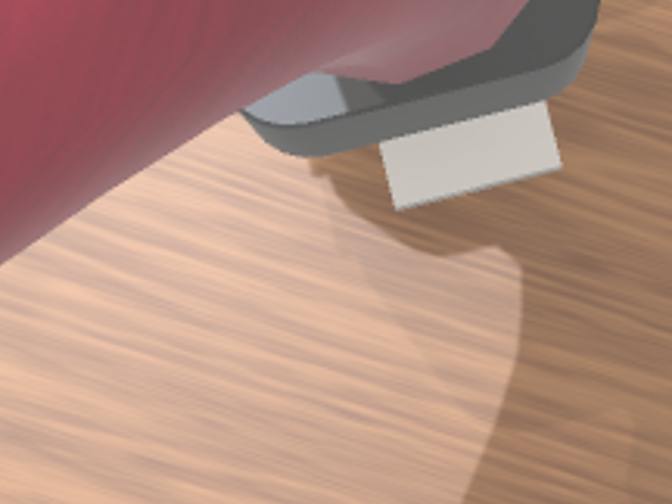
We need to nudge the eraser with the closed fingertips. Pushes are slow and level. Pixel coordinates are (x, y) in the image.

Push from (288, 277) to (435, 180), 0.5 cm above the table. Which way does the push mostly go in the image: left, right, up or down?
right

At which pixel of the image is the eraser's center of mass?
(470, 155)

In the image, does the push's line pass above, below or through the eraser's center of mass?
Through it

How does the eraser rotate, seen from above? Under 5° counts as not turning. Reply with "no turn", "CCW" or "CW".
no turn
